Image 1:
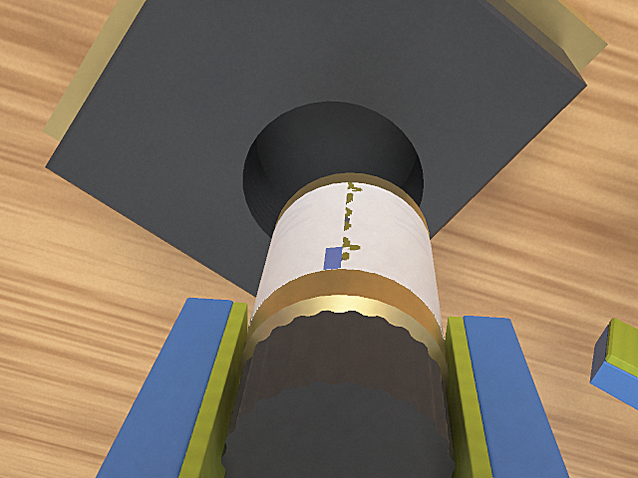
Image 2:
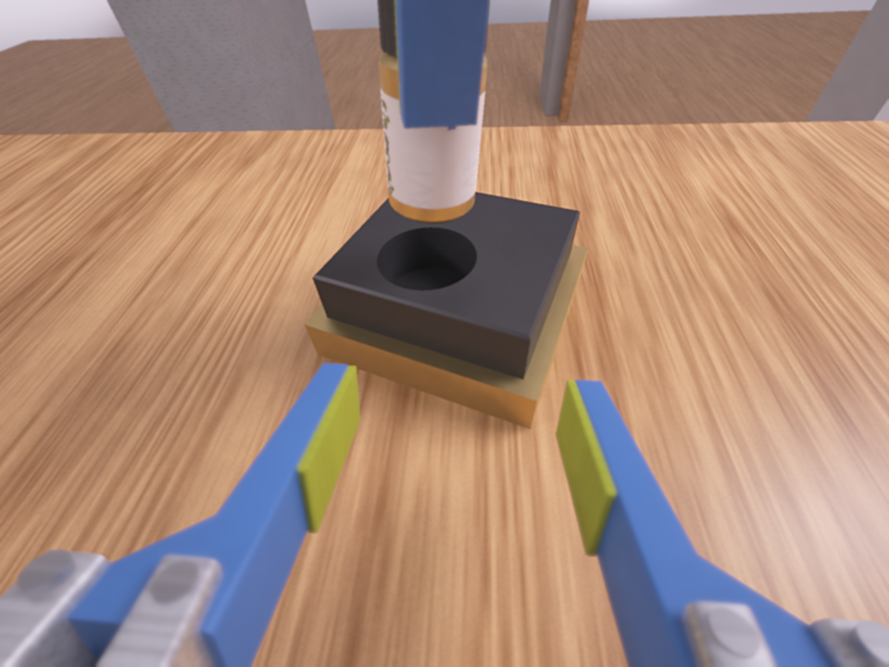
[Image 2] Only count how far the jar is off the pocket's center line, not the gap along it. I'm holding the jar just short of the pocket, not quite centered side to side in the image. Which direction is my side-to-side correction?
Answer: Leftward.
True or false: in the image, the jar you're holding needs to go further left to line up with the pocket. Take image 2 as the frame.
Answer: True
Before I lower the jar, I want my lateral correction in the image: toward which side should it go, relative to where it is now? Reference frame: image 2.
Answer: The left.
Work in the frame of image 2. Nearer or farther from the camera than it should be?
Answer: nearer
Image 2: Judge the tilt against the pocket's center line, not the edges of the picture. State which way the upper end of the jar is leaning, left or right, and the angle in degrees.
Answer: Right, 4 degrees
